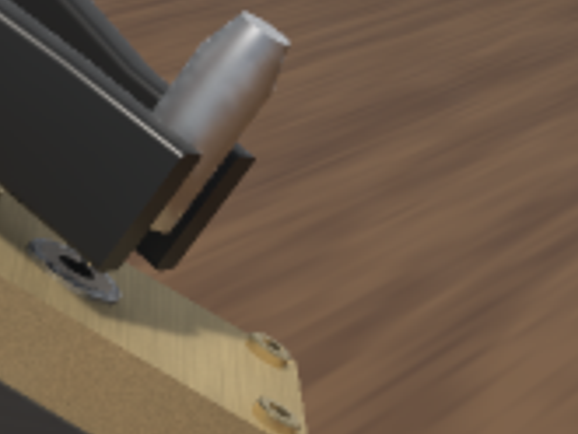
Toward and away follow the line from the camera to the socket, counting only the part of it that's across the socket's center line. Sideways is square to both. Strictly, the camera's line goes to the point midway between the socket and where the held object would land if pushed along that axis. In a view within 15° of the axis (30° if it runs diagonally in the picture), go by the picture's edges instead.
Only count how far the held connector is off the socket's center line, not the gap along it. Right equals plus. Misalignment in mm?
1.7 mm

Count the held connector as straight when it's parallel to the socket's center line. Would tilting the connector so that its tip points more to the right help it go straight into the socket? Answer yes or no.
yes

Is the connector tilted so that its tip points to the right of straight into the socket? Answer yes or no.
no
